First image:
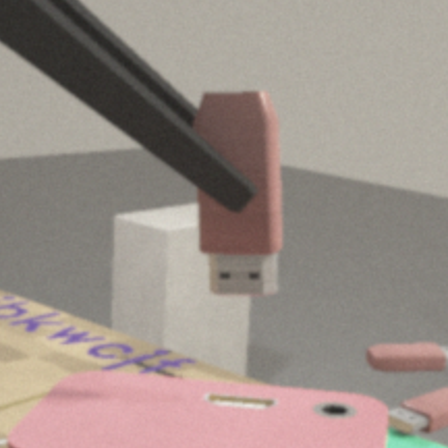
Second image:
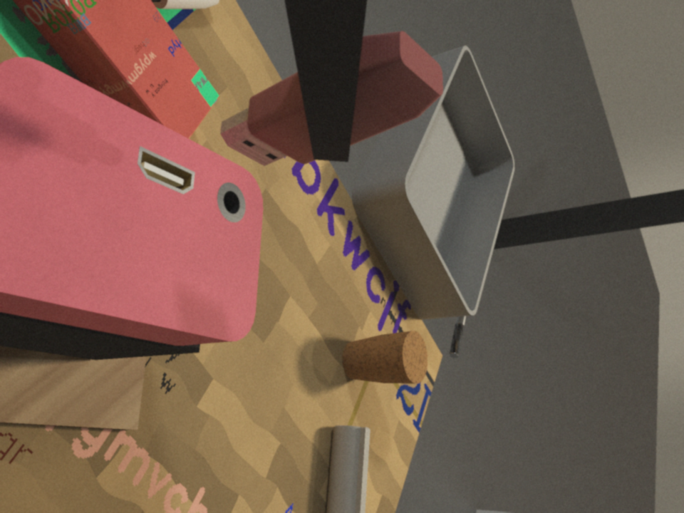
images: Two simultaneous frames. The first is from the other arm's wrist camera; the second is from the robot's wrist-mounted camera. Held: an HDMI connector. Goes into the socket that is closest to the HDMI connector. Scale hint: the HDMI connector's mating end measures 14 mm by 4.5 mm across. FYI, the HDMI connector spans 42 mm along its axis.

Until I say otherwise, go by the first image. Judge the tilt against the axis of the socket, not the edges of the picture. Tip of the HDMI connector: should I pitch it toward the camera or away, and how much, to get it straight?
Away, 5°
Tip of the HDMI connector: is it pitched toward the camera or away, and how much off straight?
Toward, 5°
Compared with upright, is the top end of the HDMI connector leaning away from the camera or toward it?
away
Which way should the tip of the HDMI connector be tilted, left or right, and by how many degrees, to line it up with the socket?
Left, 5 degrees
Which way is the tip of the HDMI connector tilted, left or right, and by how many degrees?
Right, 5 degrees
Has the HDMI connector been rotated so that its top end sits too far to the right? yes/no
no
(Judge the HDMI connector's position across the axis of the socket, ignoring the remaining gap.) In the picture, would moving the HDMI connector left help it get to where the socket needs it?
No
